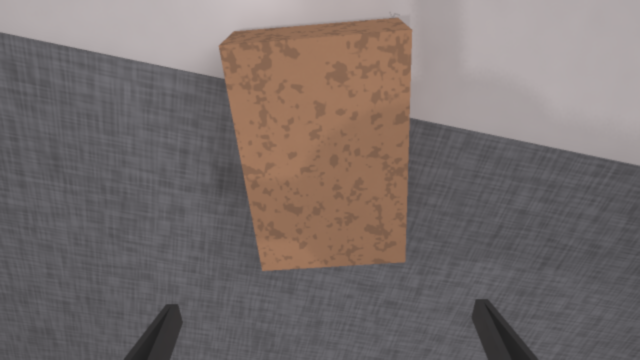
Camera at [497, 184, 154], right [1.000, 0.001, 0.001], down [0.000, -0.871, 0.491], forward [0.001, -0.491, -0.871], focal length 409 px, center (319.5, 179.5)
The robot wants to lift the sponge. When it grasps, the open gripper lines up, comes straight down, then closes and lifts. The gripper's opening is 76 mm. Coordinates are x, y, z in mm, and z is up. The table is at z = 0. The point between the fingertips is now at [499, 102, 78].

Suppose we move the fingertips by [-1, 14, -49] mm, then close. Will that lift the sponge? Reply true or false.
false

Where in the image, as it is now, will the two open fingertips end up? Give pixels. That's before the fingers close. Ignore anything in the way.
[212, 176] and [431, 171]
